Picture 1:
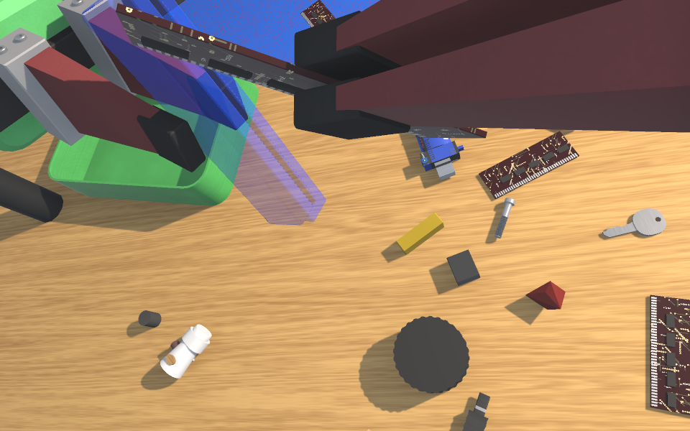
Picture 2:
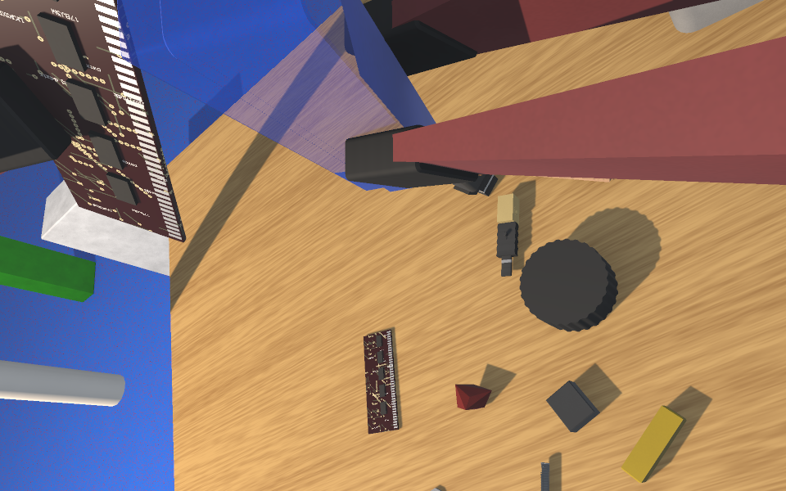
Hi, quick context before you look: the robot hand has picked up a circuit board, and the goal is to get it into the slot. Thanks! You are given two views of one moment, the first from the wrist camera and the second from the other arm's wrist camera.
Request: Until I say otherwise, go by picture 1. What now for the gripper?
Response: Swing the circuit board's rear end 32° to the far side, pivoting on its leading end. Twist it 31° clockwise, as seen from its rear end. Move the circuit board 4 mm toward the bottom of the picture and 4 mm to the far side. Then push it straight in.
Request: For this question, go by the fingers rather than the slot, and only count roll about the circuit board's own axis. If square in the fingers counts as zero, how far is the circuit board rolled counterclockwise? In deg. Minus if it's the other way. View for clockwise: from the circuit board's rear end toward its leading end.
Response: -12
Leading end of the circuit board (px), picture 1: (296, 94)
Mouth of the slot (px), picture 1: (247, 117)
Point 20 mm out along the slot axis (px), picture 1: (290, 109)
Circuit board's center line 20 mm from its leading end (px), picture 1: (317, 86)
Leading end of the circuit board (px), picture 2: (157, 137)
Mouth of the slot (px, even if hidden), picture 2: (292, 126)
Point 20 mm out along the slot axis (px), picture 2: (206, 145)
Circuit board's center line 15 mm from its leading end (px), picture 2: (87, 113)
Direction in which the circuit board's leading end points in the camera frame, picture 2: [0.94, 0.33, 0.02]
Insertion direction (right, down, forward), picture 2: [0.96, -0.15, -0.25]
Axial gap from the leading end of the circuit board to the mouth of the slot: 28 mm
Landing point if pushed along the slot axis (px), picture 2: (278, 109)
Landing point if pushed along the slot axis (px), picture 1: (233, 108)
